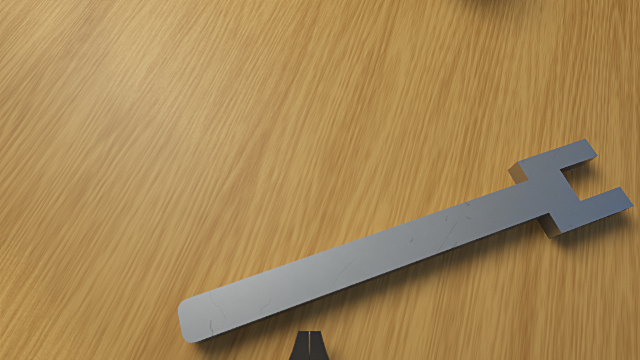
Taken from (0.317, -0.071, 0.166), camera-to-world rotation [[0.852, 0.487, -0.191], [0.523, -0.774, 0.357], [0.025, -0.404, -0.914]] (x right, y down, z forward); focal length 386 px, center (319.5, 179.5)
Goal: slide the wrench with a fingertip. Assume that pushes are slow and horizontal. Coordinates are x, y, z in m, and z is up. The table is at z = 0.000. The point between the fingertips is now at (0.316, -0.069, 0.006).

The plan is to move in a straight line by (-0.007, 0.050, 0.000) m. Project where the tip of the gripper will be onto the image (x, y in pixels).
(356, 226)

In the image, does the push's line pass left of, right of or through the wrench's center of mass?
Left of it

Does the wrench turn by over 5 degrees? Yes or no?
Yes

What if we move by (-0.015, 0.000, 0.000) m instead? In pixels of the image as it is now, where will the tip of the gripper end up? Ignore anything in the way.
(276, 321)

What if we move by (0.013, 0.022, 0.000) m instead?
(367, 310)
